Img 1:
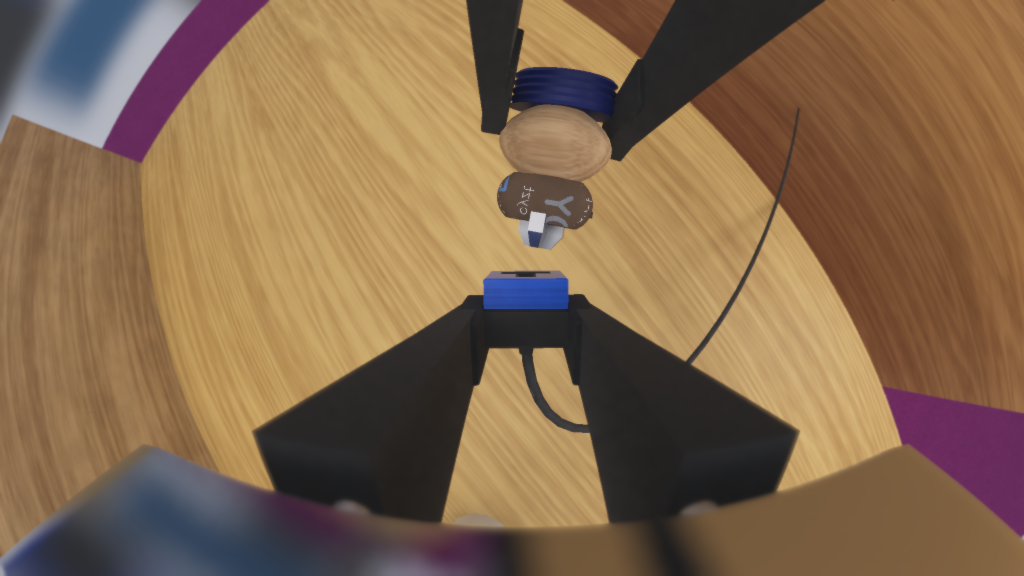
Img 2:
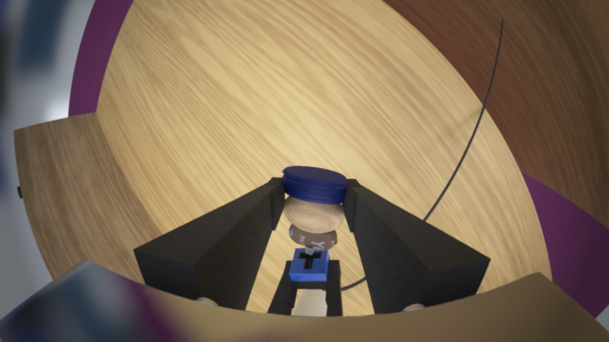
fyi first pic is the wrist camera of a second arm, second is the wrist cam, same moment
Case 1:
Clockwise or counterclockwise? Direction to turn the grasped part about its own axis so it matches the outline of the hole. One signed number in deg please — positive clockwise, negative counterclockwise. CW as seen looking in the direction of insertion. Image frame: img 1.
-11.3
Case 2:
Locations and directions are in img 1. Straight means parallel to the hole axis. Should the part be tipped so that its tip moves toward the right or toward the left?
Its tip should move toward the right.
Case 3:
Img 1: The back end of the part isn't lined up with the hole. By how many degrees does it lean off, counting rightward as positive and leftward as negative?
+10.8°
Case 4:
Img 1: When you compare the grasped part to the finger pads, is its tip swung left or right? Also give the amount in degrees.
0.0°
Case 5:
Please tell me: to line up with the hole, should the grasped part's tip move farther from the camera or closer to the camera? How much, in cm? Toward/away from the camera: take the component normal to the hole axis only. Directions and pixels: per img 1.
0.21 cm closer
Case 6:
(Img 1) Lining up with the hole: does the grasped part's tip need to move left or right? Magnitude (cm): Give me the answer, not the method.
0.39 cm left
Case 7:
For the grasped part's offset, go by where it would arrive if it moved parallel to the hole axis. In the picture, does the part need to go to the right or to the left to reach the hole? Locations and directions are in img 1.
It needs to go to the left.
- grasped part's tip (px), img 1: [536, 247]
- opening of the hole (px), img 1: [525, 274]
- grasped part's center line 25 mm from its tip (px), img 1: [548, 180]
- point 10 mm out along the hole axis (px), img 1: [525, 246]
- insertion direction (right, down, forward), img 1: [0.01, 0.99, 0.14]
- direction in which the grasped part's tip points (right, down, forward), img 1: [-0.18, 0.97, 0.14]
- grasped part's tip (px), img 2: [312, 250]
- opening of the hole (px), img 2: [309, 260]
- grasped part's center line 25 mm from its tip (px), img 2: [312, 227]
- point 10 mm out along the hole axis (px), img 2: [306, 252]
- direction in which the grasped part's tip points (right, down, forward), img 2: [0.00, 0.88, 0.47]
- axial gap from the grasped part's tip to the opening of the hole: 0.96 cm
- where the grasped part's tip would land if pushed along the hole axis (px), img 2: [314, 258]
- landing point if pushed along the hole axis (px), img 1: [536, 273]
